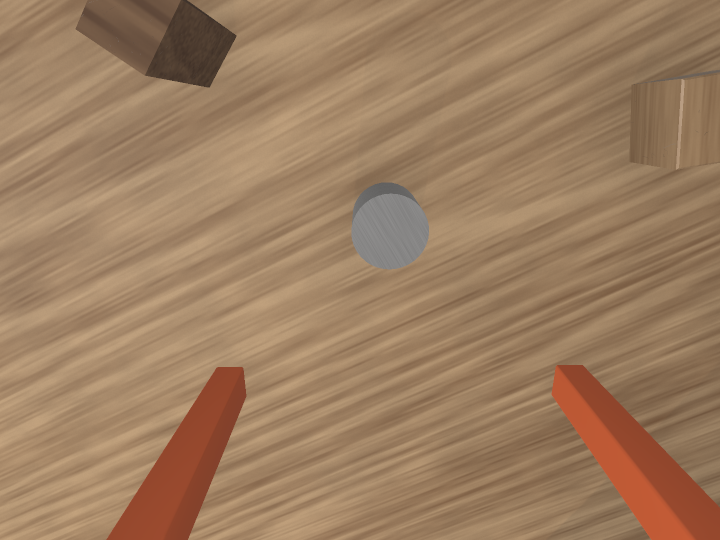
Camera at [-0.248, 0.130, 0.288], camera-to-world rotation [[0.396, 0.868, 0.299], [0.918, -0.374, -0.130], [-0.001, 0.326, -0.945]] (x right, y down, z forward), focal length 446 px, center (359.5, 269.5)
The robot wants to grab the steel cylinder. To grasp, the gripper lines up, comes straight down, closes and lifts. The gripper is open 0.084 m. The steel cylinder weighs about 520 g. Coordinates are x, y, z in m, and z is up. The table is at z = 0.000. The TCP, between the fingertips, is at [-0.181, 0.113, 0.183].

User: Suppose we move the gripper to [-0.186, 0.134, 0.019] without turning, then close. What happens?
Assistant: It's held firmly, and lifts cleanly.

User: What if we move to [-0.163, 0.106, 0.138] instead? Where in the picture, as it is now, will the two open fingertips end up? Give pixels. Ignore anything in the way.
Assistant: [279, 358] and [499, 356]

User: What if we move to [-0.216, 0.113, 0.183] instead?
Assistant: [179, 272] and [516, 270]

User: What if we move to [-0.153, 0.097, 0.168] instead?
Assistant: [253, 440] and [510, 439]

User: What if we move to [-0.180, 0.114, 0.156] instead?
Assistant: [271, 335] and [525, 334]
